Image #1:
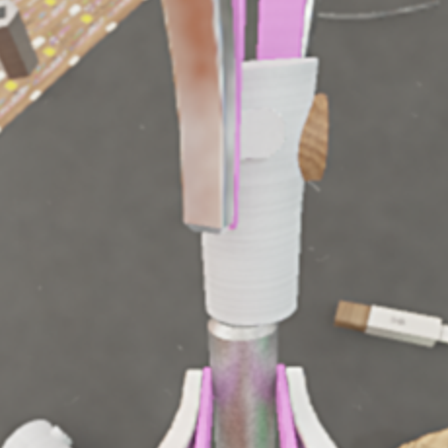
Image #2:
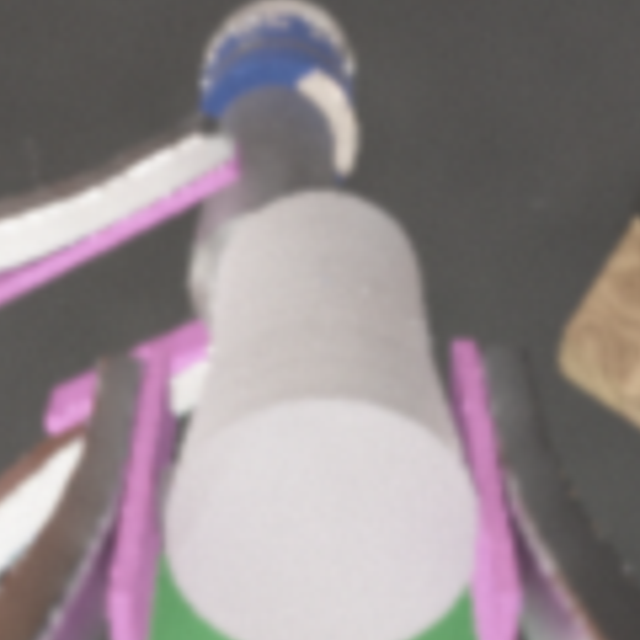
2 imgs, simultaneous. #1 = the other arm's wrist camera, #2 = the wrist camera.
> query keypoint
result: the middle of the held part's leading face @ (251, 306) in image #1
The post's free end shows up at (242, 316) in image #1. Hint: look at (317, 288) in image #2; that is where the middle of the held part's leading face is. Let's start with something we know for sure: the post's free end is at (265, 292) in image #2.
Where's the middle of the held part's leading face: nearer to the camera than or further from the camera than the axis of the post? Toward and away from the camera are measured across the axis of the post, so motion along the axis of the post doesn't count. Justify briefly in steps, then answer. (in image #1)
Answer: Image #1: leading end at (251, 306), post at (242, 316)
Image #2: leading end at (317, 288), post at (265, 292)
Let g be the gap along the axis, d the offset away from image #1's camera, and s the offset to the right in image #1
s ≈ 2.2 mm
In image #1 it looks 2.5 mm out along the axis: 0.9 g + 0.43 d = 2.5
In image #2 it looks 5.8 mm across the axis (right is positive): 0.87 d + 0.49 s = 5.8
Solving: g = 0.2 mm, d = 5.4 mm
=> Further
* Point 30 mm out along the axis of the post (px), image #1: (240, 188)
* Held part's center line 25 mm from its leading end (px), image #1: (250, 204)
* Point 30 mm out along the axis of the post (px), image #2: (258, 420)
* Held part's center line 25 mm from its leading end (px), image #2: (318, 392)
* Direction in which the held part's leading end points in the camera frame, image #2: [0.08, -0.59, 0.81]
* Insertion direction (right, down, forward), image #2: [0.08, -0.59, 0.80]
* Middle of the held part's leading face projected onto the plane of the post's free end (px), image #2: (317, 287)
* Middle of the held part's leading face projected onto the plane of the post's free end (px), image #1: (251, 306)
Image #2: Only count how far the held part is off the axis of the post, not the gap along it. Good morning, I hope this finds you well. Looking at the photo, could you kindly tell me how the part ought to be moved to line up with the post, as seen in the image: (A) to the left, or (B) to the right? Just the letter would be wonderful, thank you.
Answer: A
